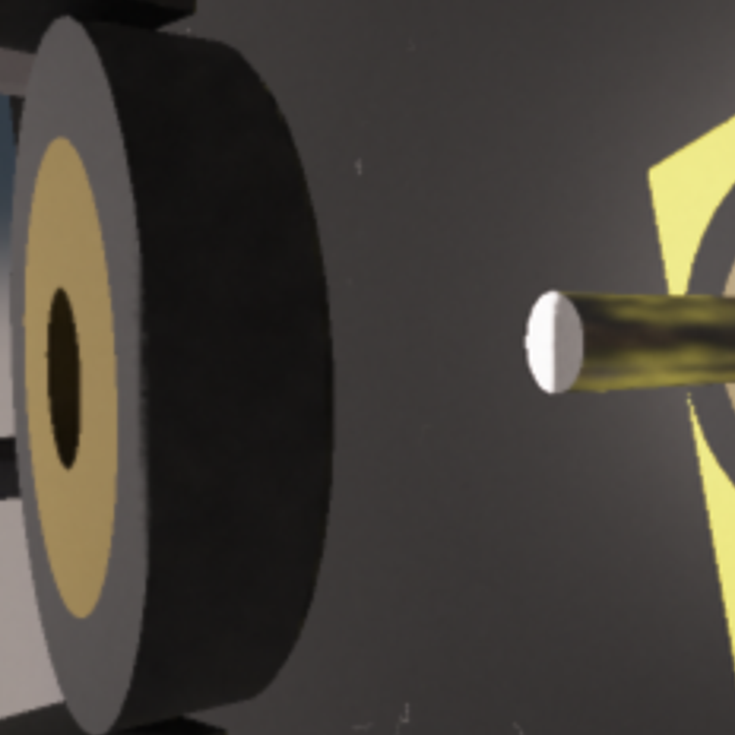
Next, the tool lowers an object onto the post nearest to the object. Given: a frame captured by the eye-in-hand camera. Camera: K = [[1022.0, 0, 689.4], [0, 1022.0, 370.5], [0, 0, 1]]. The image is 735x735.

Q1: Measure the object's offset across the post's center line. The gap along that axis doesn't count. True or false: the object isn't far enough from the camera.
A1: True
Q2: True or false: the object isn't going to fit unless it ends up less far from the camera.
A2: False
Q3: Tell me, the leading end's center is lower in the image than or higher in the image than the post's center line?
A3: Lower
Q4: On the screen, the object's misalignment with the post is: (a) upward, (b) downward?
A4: (b) downward
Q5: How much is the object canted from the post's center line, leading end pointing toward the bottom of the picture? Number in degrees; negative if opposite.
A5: 0
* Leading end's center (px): [215, 373]
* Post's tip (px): [554, 343]
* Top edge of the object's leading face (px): [202, 52]
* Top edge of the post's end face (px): [553, 293]
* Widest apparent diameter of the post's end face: 100 px
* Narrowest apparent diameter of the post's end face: 55 px
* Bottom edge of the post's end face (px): [556, 393]
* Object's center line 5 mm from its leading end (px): [134, 376]
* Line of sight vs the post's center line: 57°
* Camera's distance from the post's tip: 9.2 cm
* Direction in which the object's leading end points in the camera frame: [0.76, -0.04, 0.65]
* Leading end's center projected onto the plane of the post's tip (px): [570, 360]
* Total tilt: 0°
